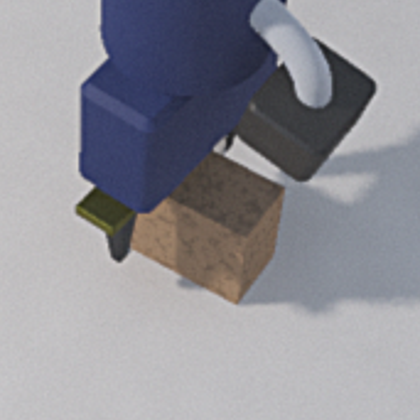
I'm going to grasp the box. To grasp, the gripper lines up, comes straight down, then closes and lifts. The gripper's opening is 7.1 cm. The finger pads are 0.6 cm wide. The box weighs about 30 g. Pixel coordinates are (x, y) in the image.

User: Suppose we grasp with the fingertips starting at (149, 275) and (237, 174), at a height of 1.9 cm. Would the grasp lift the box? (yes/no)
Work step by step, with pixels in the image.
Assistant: Way in: clear.
The fingers overlap it by 3.3 cm from their tips.
Width at the pads: 3.3 cm
Once gripped, the pads press on it head-on.
Weight: about 30 g
Center of mass: (196, 213), 0.1 cm horizontally from the middle of where it's gripped
The pads can hold that.
Answer: yes
